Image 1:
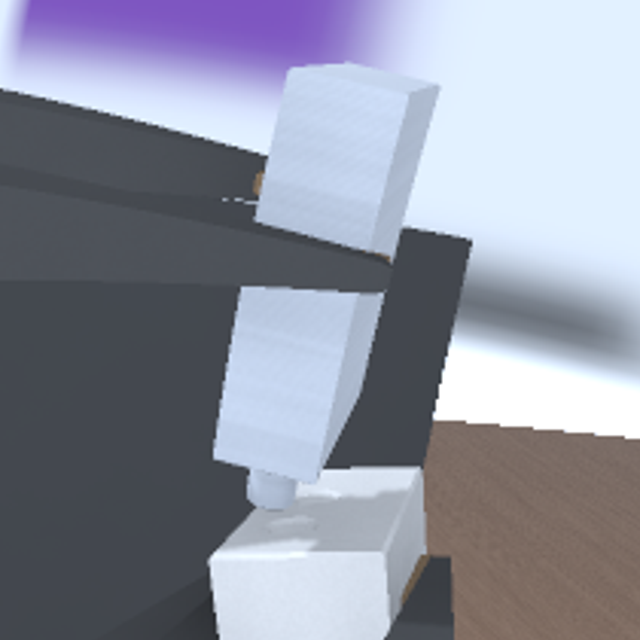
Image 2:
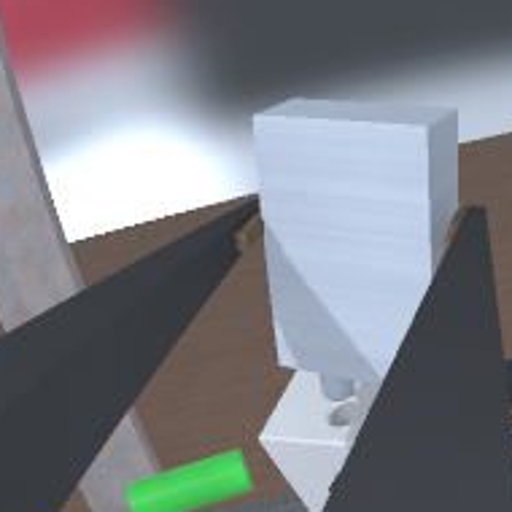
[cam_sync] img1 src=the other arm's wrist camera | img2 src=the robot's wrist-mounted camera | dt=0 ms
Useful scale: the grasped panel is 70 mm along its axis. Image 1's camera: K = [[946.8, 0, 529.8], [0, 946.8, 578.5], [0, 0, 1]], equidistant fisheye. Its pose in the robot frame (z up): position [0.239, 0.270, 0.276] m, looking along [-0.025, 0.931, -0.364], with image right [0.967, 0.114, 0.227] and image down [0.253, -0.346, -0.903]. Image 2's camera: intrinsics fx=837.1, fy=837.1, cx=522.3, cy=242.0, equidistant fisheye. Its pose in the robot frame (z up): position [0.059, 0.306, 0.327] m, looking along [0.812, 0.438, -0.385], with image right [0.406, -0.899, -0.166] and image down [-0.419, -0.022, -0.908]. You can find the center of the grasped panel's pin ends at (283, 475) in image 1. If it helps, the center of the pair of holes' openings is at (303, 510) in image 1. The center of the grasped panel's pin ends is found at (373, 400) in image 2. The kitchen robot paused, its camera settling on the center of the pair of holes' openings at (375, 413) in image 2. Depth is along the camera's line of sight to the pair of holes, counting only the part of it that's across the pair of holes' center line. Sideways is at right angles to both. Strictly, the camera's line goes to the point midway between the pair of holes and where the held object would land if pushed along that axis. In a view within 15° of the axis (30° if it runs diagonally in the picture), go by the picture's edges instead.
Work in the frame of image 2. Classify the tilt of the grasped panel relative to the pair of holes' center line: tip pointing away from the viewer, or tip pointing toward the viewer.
toward
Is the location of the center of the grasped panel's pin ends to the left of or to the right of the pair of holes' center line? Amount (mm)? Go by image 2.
right, 1.0 mm
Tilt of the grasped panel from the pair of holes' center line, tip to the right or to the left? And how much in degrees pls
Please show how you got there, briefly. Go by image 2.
Tip at (373, 400)
50 mm back along its center line: (358, 203)
If it were straight, that would be at (286, 236)
The difference has a component of 80.8 px to the right
At about 4.72 px/mm, that's 80.8 / 4.72 = 17.1 mm
Its back end leans asin(17.1 / 50) = 20° that way, so its tip points to the left
Answer: left, 20°
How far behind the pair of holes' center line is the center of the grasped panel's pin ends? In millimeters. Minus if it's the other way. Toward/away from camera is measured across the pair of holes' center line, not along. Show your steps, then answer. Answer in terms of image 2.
Image 2: tip at (373, 400), pair of holes at (375, 413)
Image 1: tip at (283, 475), pair of holes at (303, 510)
Let g be the gap along the axis, d the offset away from image 2's camera, and s the offset to the right in image 2
s ≈ 1.0 mm
In image 2 it looks 2.9 mm out along the axis: 0.75 g + 0.66 d = 2.9
In image 1 it looks -3.1 mm across the axis (right is positive): 0.88 d + 0.48 s = -3.1
Solving: g = 7.4 mm, d = -4.1 mm
Answer: -4.1
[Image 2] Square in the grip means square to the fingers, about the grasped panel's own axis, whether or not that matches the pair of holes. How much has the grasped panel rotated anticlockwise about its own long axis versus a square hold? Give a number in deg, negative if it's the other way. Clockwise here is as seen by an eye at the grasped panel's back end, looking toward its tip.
-12
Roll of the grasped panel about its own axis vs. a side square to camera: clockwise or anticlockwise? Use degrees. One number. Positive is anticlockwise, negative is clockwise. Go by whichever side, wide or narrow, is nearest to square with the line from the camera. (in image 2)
-28
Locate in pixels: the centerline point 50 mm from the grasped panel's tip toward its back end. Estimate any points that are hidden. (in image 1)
(342, 200)
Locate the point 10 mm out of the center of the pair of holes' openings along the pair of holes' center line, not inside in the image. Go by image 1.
(299, 456)
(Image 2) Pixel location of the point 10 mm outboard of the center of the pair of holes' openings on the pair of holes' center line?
(360, 386)
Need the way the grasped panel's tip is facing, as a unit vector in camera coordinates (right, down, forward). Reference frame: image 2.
[-0.01, 0.93, 0.38]
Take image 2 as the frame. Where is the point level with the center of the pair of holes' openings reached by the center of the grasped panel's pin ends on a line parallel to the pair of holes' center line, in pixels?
(384, 421)
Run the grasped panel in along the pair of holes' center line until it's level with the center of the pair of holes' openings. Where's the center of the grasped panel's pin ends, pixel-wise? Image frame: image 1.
(286, 516)
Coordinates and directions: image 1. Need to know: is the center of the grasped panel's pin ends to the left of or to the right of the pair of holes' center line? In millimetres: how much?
left, 3.1 mm
